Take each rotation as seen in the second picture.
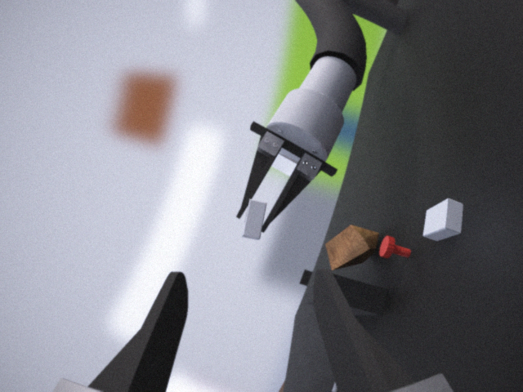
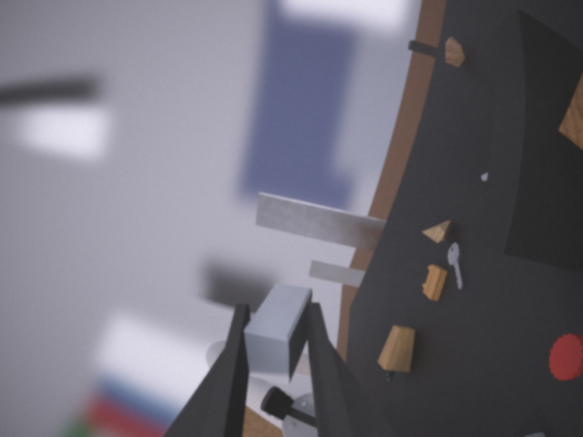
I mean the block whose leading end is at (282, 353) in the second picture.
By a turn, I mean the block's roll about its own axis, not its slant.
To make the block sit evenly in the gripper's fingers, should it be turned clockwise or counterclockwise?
Counterclockwise
